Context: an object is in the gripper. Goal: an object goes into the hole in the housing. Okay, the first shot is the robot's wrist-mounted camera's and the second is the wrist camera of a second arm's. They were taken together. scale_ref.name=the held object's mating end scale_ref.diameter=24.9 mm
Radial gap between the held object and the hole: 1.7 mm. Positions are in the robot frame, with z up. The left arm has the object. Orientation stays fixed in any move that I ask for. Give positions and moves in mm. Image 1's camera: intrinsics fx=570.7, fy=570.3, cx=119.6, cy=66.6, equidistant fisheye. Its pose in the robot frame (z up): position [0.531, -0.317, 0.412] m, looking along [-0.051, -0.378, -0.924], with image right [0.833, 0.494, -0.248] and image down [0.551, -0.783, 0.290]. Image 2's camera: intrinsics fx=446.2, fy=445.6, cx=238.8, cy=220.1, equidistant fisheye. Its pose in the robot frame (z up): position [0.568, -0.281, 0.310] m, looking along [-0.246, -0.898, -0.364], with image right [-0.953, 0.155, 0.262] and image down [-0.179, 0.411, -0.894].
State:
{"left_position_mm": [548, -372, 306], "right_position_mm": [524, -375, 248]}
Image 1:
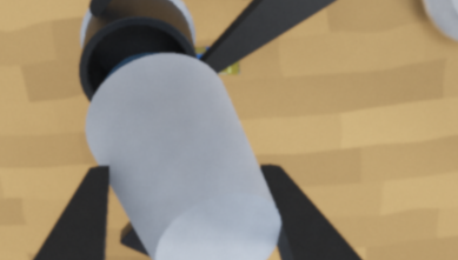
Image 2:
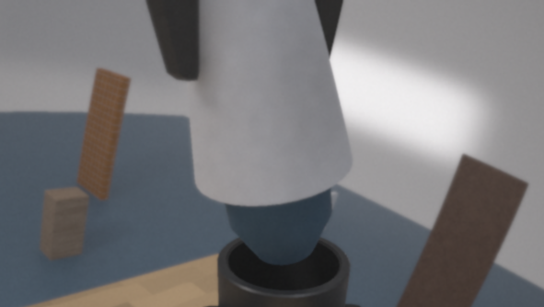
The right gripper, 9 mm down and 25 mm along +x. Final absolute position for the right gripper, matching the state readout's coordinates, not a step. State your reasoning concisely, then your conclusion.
Now at [524, -375, 248]
Move by [25, 0, -9]
x: 524 + 25 = 549
y: -375 + 0 = -375
z: 248 - 9 = 239
So: [549, -375, 239]

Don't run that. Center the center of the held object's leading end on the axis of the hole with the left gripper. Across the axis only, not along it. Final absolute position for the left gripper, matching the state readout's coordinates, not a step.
[548, -372, 306]
